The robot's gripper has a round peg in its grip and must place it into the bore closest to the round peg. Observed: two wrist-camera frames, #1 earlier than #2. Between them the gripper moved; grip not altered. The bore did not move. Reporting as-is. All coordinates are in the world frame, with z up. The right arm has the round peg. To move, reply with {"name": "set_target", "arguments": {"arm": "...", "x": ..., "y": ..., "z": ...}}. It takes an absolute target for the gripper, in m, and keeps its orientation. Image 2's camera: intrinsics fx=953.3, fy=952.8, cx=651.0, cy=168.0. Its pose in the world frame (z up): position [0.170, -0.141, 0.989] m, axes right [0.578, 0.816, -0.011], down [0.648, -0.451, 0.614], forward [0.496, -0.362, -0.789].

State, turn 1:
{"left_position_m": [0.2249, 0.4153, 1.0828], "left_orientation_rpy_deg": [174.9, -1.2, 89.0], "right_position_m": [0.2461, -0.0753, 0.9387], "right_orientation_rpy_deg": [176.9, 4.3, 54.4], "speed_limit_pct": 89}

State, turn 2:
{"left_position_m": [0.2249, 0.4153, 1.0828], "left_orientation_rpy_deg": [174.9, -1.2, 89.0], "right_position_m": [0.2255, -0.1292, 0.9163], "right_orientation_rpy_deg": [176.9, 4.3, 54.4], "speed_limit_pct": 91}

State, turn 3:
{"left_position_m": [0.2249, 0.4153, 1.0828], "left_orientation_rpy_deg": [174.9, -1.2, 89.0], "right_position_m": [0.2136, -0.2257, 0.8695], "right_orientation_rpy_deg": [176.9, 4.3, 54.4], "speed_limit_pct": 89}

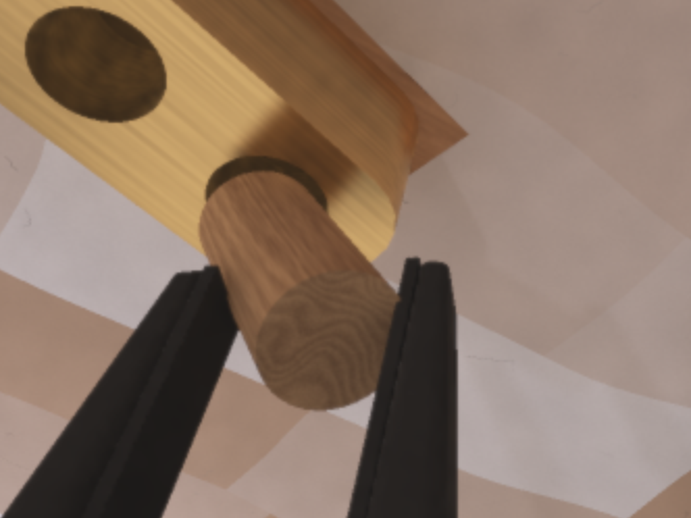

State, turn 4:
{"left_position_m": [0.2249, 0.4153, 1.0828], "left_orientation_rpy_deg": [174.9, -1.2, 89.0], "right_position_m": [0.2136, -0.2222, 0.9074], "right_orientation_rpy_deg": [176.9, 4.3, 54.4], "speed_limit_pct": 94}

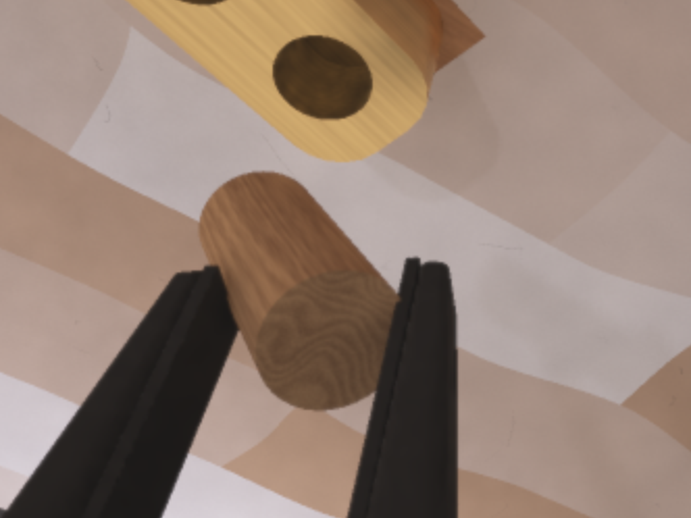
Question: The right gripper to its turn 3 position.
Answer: {"name": "set_target", "arguments": {"arm": "right", "x": 0.2136, "y": -0.2257, "z": 0.8695}}
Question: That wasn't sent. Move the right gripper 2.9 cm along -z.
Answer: {"name": "set_target", "arguments": {"arm": "right", "x": 0.2136, "y": -0.2222, "z": 0.8784}}
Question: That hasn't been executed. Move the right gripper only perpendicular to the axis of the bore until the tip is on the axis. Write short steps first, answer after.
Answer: Now at [0.2136, -0.2222, 0.9074]
Move by [-0.0004, 0.0001, 0.0000]
x: 0.2136 - 0.0004 = 0.2132
y: -0.2222 + 0.0001 = -0.2221
z: 0.9074 + 0.0000 = 0.9074
Answer: {"name": "set_target", "arguments": {"arm": "right", "x": 0.2132, "y": -0.2221, "z": 0.9074}}
